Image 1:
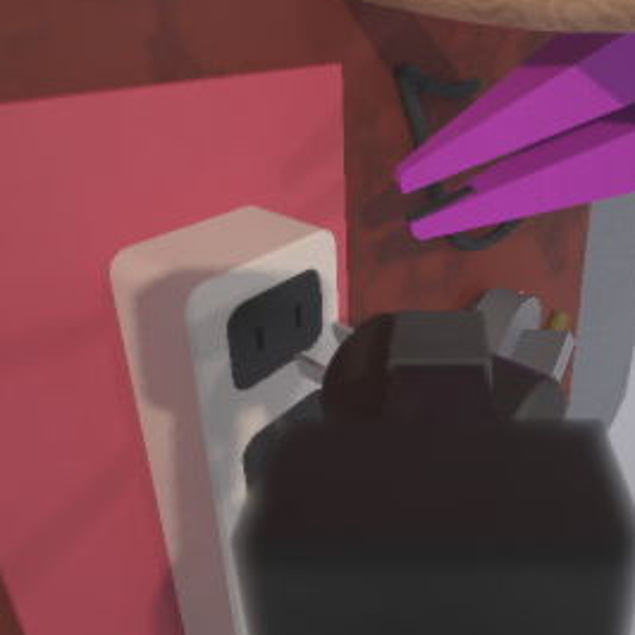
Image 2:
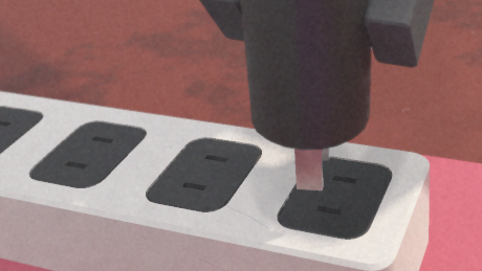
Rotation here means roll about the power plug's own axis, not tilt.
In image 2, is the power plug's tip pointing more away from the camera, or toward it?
away
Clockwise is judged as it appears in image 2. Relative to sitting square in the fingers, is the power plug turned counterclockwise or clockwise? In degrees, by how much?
13 degrees counterclockwise
